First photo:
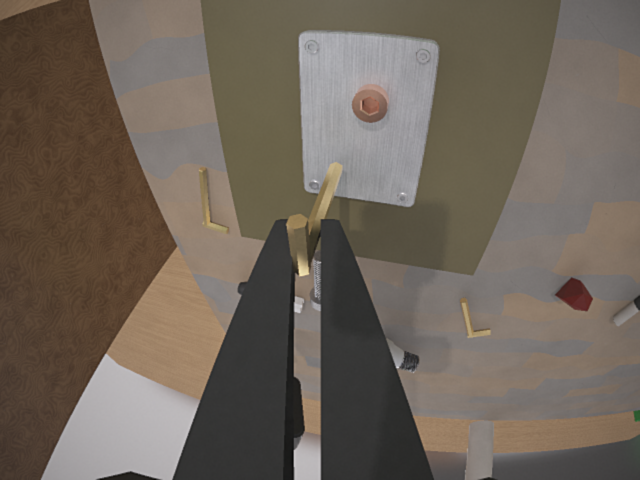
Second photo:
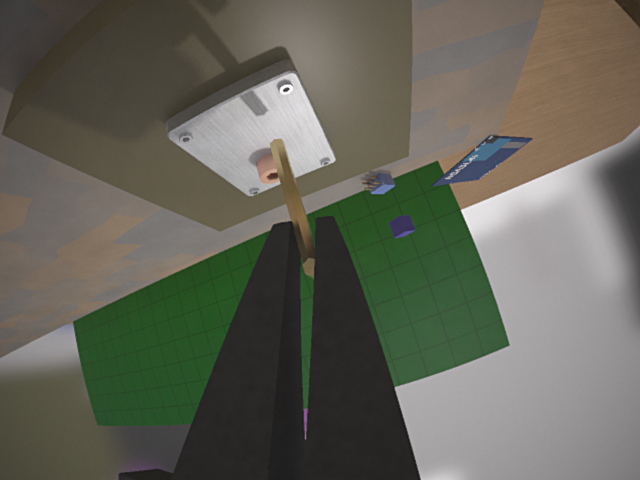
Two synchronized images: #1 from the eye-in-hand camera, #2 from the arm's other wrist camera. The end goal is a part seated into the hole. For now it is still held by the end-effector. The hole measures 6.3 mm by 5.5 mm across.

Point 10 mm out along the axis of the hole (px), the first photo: [366, 116]
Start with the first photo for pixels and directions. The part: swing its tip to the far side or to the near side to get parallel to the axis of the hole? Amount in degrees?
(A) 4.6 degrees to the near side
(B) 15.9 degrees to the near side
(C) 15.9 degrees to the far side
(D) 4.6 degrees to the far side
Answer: D
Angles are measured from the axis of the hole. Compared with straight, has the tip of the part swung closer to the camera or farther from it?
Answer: closer
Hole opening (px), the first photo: [369, 106]
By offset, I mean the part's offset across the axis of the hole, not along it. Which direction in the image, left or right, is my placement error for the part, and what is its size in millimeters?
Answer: Left, 3.0 mm
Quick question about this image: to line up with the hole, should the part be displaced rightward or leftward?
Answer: It should be displaced rightward.
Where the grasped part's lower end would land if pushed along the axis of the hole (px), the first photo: [337, 165]
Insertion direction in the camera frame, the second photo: [-0.30, -0.92, 0.25]
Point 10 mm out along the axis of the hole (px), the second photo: [279, 196]
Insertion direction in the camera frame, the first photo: [0.24, -0.67, 0.70]
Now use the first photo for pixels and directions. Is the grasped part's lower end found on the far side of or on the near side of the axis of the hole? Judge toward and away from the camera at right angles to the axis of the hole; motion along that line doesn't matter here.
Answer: Far side
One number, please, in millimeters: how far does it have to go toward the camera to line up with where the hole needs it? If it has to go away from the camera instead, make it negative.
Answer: +27.5 mm
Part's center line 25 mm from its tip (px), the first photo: [320, 210]
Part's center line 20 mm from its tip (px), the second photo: [290, 189]
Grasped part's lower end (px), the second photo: [276, 142]
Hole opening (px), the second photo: [273, 176]
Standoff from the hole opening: 1.6 mm
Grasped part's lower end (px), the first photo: [336, 167]
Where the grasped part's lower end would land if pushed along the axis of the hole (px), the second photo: [275, 138]
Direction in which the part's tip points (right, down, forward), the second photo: [-0.28, -0.90, 0.33]
